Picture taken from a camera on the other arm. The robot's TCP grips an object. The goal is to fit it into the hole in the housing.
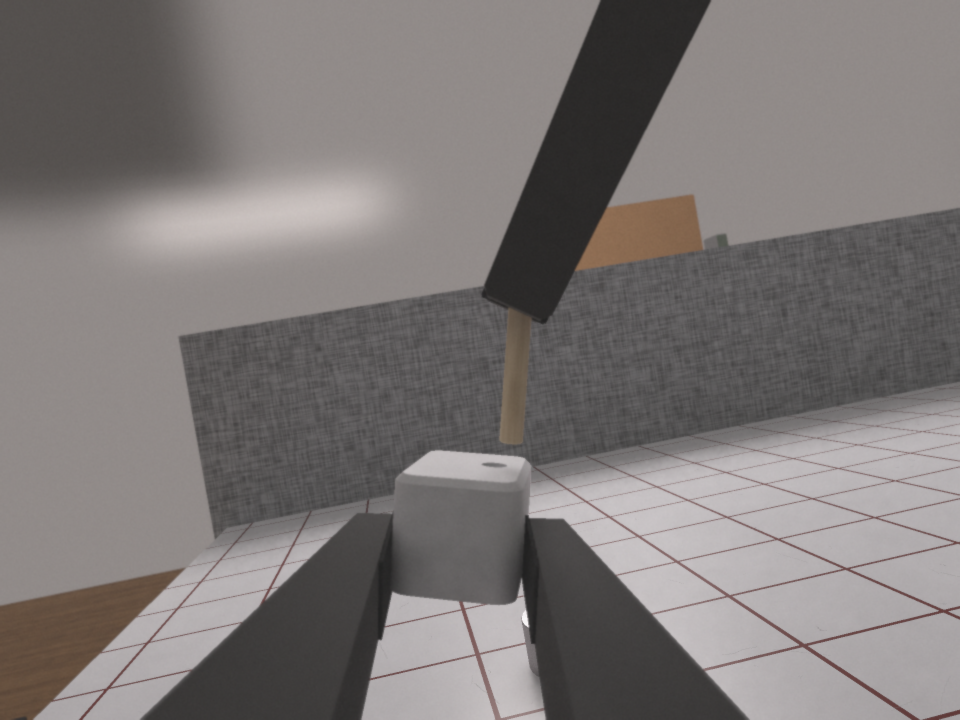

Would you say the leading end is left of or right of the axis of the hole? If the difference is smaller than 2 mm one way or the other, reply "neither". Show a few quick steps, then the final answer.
Leading end at (511, 442), hole at (494, 464)
Gap along the axis ≈ 4.4 mm
Pushed straight in, it lands at (509, 463)
Its miss has a component of 15.4 px right
Scale that way ≈ 4.82 px/mm
Offset = 15.4 / 4.82 = 3.2 mm
Final answer: right

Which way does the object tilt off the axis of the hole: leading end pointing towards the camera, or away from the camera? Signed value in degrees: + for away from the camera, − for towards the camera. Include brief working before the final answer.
If it were straight, the object would be seen about 82° from end-on
It's seen about 80° from end-on
Its rear end leans 82 - 80 = 2° towards the camera, so its leading end points away from the camera
Final answer: 2

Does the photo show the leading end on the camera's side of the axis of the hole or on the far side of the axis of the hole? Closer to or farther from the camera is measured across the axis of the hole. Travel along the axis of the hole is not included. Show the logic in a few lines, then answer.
Leading end at (511, 442), hole at (494, 464)
Gap along the axis ≈ 4.4 mm
Pushed straight in, it lands at (509, 463)
Its miss has a component of 2.9 px away from the camera
Scale that way ≈ 0.85 px/mm
Offset = 2.9 / 0.85 = 3.4 mm
Final answer: far side
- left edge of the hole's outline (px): (481, 464)
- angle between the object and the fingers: 21 deg
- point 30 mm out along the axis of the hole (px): (502, 318)
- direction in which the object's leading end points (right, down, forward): [-0.07, 1.00, 0.06]
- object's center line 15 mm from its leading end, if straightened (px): (515, 371)
